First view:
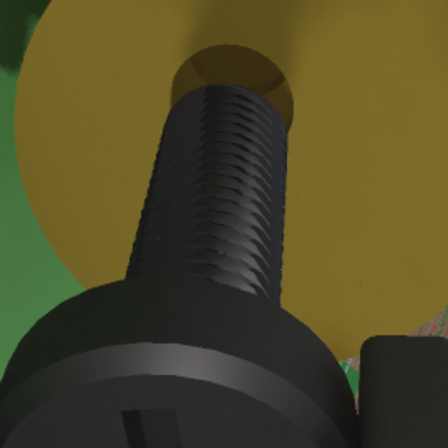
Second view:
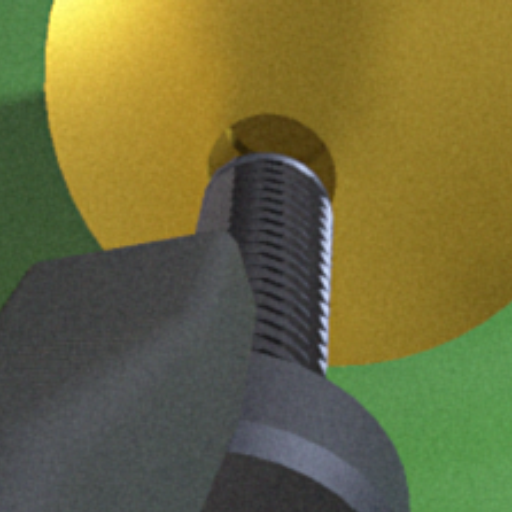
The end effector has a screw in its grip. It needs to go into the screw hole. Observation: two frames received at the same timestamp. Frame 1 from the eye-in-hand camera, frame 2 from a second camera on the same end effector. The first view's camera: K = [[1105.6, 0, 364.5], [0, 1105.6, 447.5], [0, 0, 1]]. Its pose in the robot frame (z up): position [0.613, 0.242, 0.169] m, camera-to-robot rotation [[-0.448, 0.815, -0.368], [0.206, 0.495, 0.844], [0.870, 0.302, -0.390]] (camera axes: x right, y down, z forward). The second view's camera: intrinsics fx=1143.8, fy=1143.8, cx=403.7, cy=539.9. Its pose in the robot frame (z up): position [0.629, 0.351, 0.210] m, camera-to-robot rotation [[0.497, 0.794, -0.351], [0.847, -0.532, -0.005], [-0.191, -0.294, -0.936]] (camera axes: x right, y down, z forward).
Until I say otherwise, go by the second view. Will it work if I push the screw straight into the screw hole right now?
Yes. It's lined up and straight, so slide it straight in.
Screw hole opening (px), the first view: (231, 106)
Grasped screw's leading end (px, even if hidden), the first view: (226, 141)
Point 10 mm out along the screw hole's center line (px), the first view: (227, 132)
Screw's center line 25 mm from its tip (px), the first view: (213, 219)
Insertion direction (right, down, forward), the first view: [-0.02, -0.65, 0.76]
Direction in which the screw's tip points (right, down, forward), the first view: [-0.03, -0.65, 0.76]
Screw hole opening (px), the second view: (271, 178)
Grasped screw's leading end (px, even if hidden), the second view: (268, 213)
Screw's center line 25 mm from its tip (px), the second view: (257, 293)
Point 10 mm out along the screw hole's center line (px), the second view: (268, 205)
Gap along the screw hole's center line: 12.8 mm
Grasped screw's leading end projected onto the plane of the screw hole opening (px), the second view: (272, 178)
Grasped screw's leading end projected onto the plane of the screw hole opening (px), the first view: (231, 107)
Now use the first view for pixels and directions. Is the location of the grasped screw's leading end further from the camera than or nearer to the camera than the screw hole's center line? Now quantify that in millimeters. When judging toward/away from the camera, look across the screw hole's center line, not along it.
0.1 mm further
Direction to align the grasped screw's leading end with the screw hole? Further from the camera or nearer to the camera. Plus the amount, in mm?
0.1 mm nearer
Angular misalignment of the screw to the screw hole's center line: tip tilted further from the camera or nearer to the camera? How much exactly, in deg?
1° further
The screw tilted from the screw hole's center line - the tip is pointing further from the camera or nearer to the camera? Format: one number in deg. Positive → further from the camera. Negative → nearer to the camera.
1
